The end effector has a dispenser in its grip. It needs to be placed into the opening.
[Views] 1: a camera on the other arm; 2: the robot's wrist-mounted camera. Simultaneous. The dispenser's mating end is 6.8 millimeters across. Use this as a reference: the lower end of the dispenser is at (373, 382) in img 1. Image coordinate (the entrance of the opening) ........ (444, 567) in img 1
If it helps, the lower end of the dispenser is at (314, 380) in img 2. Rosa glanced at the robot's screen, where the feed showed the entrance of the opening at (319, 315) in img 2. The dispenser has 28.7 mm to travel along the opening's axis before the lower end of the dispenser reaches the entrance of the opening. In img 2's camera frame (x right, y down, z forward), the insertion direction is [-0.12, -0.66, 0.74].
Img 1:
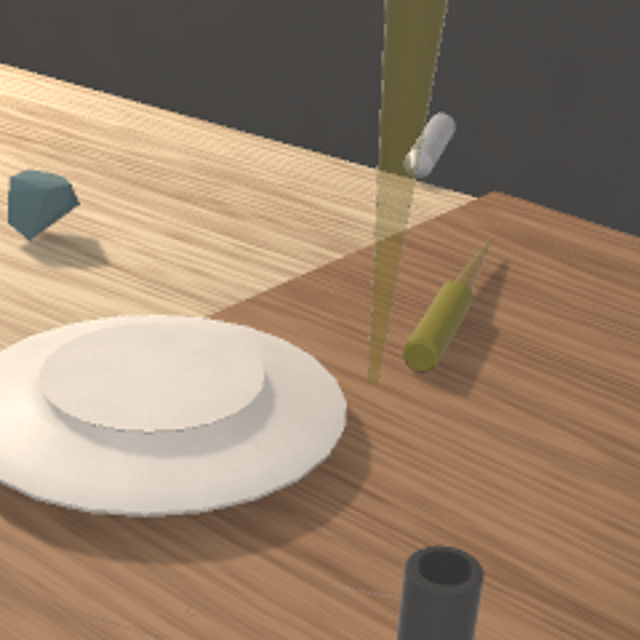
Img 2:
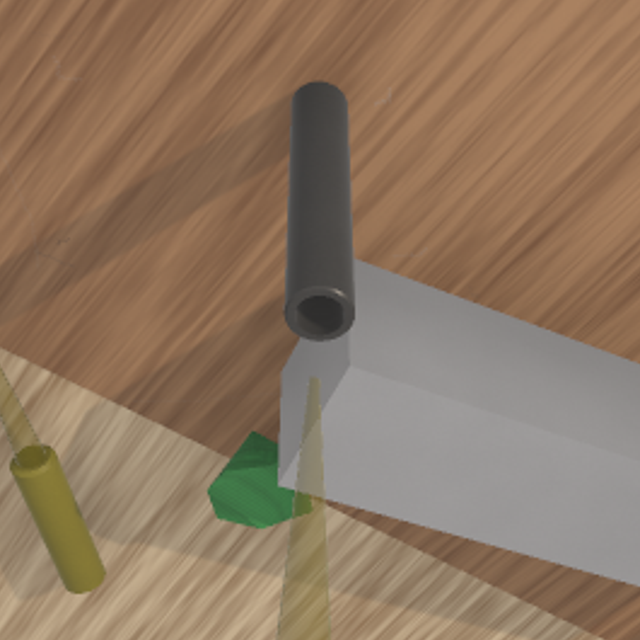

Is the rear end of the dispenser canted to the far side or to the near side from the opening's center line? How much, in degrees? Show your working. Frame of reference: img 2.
If it were straight, the dispenser would be seen about 42° from end-on
It's seen about 43° from end-on
Its rear end leans 43 - 42 = 1° to the far side, so its leading end points to the near side
Answer: far side, 1°

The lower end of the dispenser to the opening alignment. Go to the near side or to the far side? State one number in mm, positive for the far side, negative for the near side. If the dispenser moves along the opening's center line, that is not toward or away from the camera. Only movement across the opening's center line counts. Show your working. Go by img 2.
Img 2: leading end at (314, 380), opening at (319, 315)
Img 1: leading end at (373, 382), opening at (444, 567)
Let g be the gap along the axis, d the offset away from img 2's camera, and s the offset to the right in img 2
s ≈ -0.8 mm
In img 2 it looks 8.5 mm out along the axis: 0.62 g + 0.78 d = 8.5
In img 1 it looks -12.0 mm across the axis (right is positive): 1.0 d - 0.1 s = -12.0
Solving: g = 28.9 mm, d = -12.1 mm
Answer: 12.1
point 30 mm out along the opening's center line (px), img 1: (470, 378)
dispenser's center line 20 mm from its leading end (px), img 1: (389, 235)
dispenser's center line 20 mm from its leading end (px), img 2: (309, 494)
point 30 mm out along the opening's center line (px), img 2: (320, 452)
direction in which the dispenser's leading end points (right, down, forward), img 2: [-0.09, -0.68, 0.73]
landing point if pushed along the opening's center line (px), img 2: (314, 252)
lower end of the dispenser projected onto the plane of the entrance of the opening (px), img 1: (357, 564)
